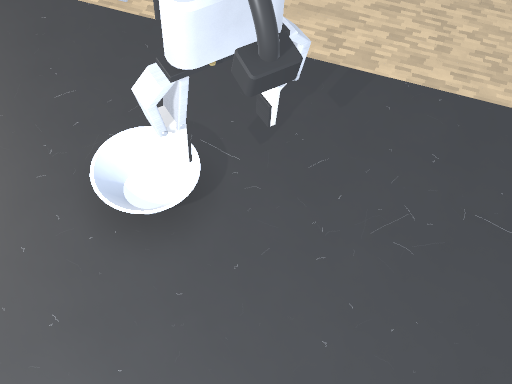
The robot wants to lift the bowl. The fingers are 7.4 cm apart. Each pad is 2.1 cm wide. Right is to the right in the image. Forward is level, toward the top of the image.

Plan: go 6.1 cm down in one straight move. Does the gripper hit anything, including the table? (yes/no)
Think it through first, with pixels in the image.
Path of the gripper's tip: (224, 136) to (225, 178)
Height above the table: 8.8 cm to 2.7 cm
After 5.4 cm, a finger hits the bowl at (189, 193).
Answer: yes
